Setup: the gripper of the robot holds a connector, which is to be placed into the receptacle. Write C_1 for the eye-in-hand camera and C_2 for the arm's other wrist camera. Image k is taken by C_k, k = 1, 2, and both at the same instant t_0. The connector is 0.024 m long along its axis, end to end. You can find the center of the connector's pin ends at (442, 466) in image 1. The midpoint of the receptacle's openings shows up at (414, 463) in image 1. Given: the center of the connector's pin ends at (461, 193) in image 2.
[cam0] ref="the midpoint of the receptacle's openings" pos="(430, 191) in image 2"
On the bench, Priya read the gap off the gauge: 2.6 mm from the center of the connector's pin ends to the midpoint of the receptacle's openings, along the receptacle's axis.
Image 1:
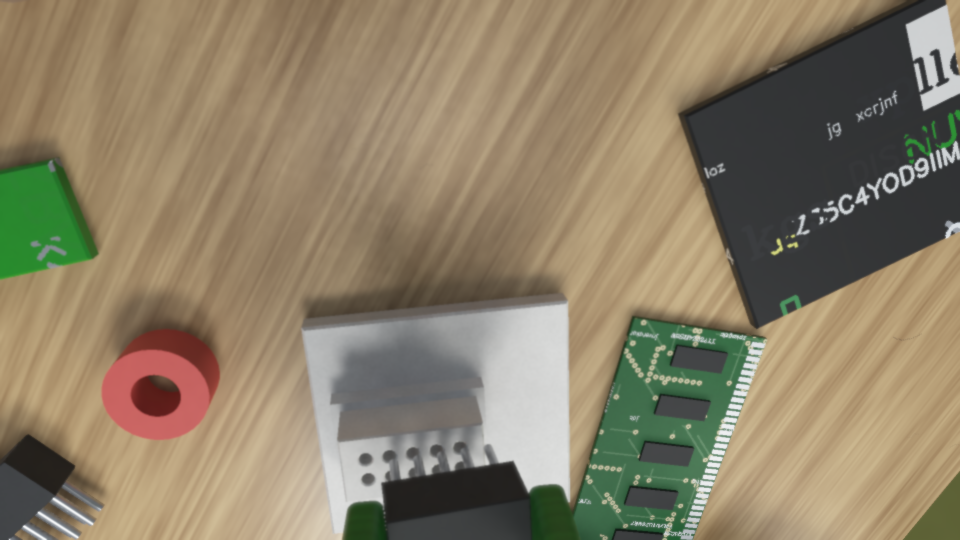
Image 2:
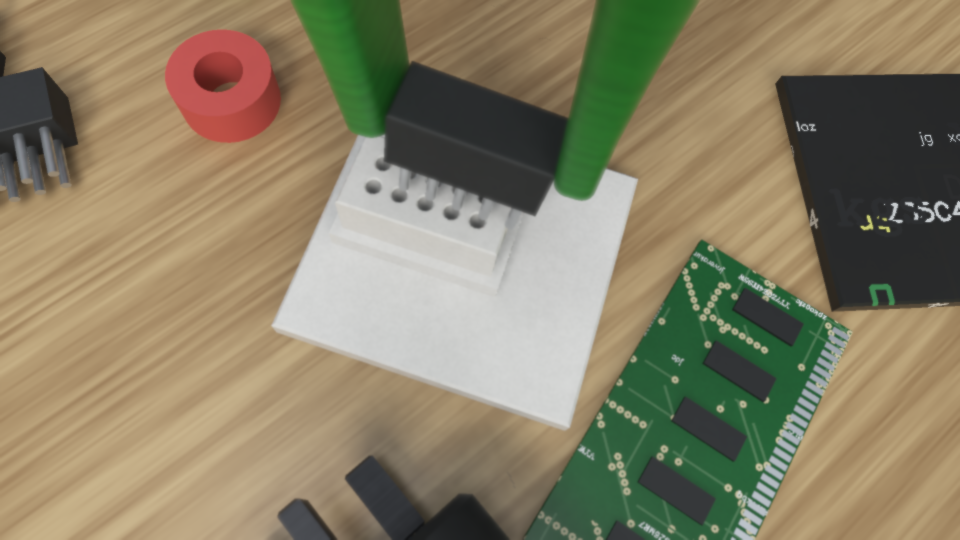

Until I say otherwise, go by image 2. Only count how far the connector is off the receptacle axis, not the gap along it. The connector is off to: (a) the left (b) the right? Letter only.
b

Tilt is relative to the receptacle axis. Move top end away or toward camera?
toward

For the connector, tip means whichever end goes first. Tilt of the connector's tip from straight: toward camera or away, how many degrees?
Toward, 2°

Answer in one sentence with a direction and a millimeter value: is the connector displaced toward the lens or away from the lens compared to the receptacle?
It is displaced 1.4 mm toward the lens.

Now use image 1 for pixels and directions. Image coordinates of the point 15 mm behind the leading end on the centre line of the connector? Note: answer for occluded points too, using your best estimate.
(453, 507)

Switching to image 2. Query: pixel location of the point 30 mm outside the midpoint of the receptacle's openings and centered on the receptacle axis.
(431, 98)

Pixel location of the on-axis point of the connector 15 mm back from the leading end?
(473, 149)

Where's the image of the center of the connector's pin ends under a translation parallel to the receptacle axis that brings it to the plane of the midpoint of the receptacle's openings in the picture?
(460, 200)

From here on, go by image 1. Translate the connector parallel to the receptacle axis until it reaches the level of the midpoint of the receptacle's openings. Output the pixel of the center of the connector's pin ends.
(441, 459)
